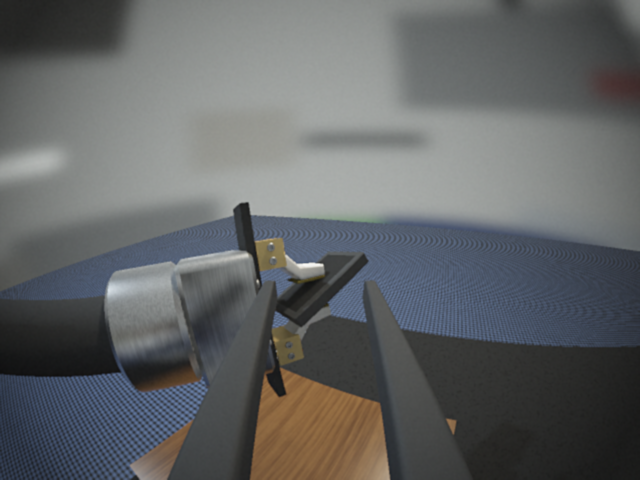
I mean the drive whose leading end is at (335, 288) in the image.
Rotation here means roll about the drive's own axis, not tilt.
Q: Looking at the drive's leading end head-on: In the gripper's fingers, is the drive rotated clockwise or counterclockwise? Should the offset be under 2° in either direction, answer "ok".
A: Counterclockwise
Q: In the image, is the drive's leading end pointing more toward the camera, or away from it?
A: Toward
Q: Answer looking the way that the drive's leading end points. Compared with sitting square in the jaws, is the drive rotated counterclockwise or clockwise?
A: Clockwise
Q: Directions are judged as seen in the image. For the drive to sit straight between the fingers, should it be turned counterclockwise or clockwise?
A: Clockwise
